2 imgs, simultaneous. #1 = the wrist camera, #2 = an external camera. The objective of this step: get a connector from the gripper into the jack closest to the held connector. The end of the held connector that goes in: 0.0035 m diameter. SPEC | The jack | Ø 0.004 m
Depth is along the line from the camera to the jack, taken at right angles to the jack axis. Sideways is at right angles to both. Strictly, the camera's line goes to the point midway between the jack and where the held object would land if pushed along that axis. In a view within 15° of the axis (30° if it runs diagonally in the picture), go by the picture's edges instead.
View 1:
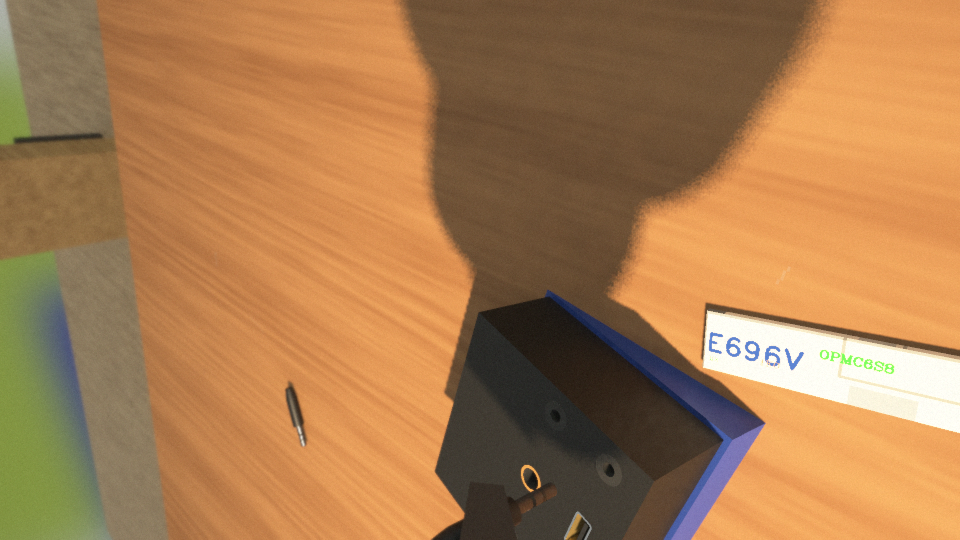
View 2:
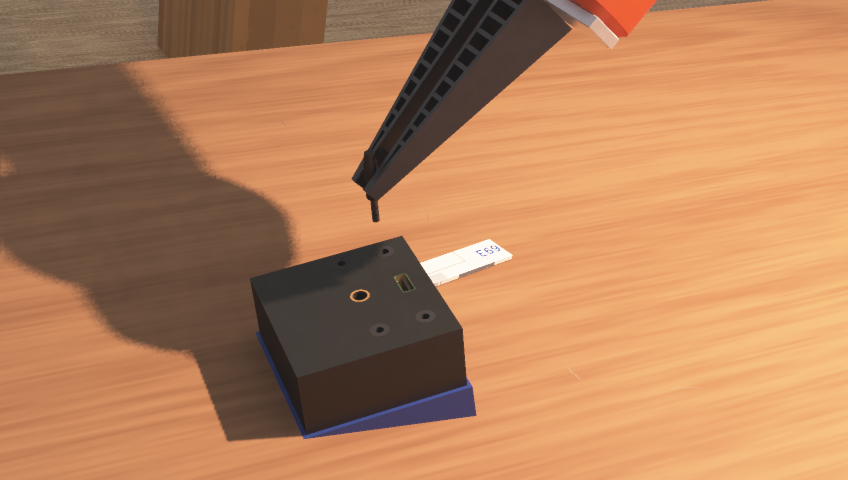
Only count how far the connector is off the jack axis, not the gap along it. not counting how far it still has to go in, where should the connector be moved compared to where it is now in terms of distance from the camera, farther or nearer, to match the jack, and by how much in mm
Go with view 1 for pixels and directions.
nearer, 1.4 mm
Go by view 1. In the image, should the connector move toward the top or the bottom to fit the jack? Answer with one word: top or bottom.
bottom
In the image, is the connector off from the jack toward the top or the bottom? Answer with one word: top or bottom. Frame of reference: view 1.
top
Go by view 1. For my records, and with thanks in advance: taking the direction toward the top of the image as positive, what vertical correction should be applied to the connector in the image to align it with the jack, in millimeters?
-2.2 mm
